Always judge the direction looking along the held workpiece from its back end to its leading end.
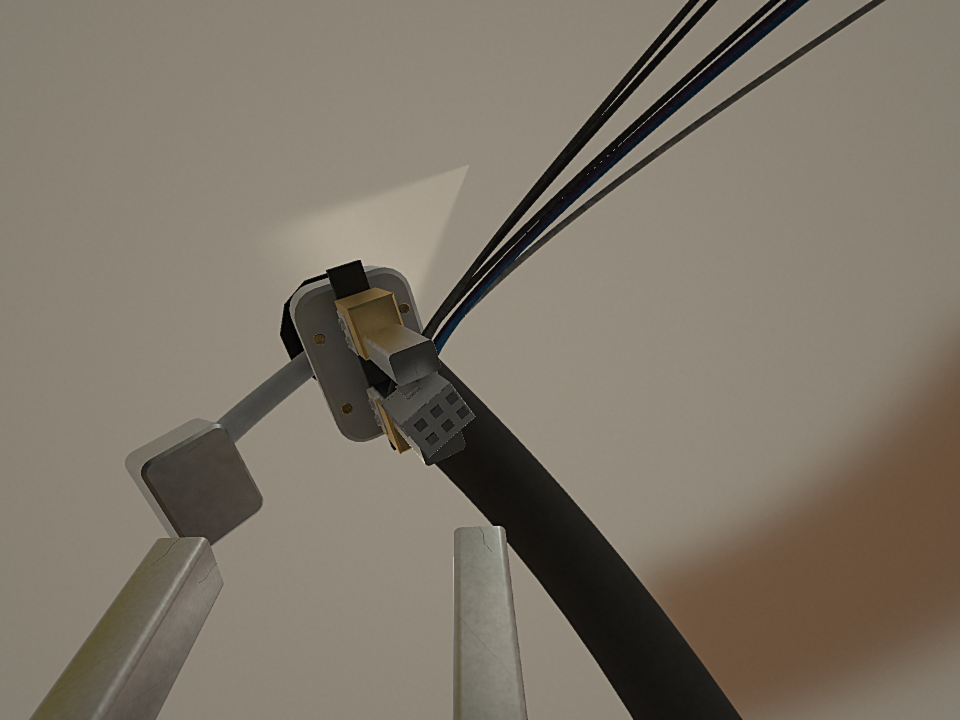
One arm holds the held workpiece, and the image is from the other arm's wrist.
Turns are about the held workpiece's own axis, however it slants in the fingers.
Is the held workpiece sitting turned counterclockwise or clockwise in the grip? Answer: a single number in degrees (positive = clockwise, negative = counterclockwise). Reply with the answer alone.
19
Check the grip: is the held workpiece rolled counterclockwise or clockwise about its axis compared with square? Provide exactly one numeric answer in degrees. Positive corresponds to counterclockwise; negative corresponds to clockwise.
-19
